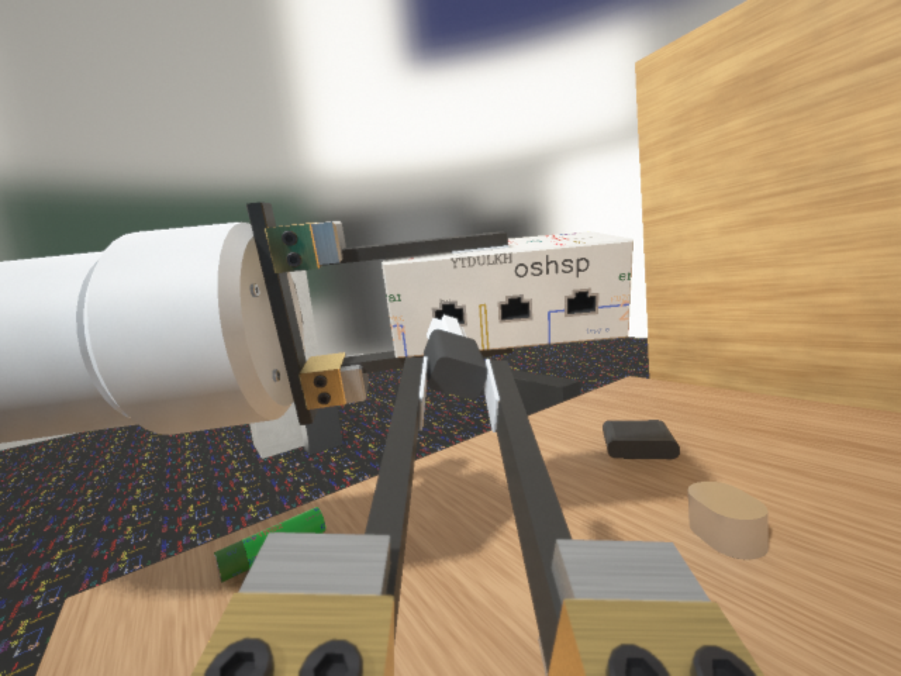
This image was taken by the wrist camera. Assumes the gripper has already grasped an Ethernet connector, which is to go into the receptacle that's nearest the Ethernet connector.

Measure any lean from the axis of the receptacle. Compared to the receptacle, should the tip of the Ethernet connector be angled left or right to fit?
Right.
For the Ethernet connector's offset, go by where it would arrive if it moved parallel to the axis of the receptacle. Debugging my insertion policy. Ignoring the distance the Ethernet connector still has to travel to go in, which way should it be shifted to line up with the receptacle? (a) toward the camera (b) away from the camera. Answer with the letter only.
b
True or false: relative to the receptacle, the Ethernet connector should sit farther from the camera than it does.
True
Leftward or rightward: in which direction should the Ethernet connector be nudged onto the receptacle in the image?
Rightward
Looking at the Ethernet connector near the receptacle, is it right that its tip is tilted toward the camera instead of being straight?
Yes
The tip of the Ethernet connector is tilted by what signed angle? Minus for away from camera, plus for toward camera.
+6°
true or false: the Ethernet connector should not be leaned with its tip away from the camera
false
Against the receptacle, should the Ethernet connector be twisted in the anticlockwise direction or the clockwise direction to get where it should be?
anticlockwise
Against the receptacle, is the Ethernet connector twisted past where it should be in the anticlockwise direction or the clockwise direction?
clockwise
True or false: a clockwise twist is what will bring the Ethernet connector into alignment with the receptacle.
False
